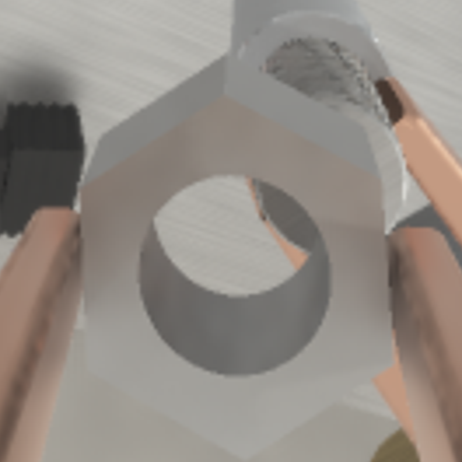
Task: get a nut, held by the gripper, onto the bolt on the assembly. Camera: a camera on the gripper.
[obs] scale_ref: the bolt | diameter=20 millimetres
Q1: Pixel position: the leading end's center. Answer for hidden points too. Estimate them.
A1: (236, 208)

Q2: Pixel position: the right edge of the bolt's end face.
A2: (402, 175)

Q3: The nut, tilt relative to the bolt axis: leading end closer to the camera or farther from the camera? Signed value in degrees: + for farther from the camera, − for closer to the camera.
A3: -2

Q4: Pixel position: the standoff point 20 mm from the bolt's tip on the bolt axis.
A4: (345, 246)

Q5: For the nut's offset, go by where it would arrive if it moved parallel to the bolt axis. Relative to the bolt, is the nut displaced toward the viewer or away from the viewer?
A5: Away from the viewer

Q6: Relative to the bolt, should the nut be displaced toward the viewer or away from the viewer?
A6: Toward the viewer

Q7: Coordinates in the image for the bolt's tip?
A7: (330, 179)

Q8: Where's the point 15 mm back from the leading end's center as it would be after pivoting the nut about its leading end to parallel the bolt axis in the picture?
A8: (234, 262)

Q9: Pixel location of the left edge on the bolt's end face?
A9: (258, 184)

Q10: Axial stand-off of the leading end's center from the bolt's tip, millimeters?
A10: 5.4 mm

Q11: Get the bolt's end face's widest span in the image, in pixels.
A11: 151 px

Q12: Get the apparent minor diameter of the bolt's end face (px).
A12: 143 px

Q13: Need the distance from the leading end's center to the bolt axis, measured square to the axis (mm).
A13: 11.9 mm
